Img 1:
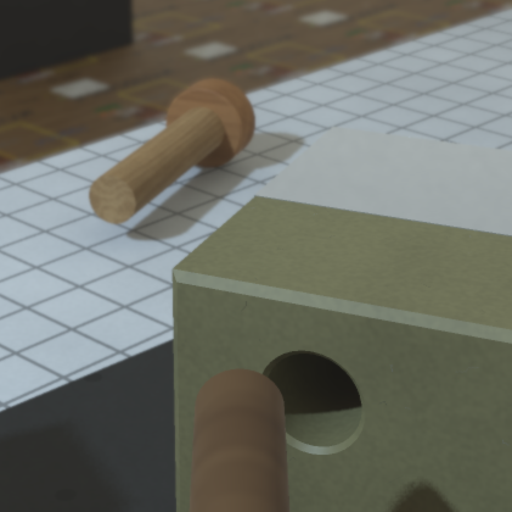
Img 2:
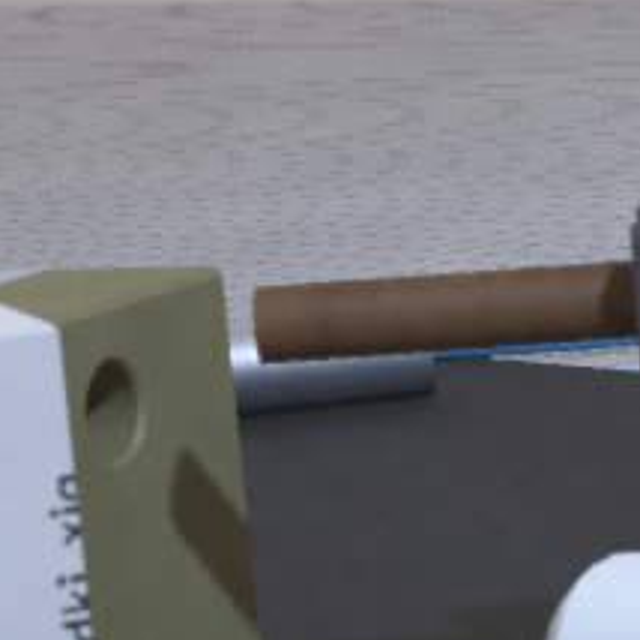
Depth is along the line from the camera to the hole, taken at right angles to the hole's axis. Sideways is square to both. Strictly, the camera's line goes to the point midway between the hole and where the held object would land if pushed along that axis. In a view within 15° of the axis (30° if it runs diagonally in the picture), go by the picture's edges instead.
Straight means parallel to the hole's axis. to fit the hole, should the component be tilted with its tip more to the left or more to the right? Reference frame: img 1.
right
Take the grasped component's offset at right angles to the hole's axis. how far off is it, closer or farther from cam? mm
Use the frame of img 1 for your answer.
closer, 7.6 mm
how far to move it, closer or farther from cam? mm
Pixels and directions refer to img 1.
farther, 7.6 mm
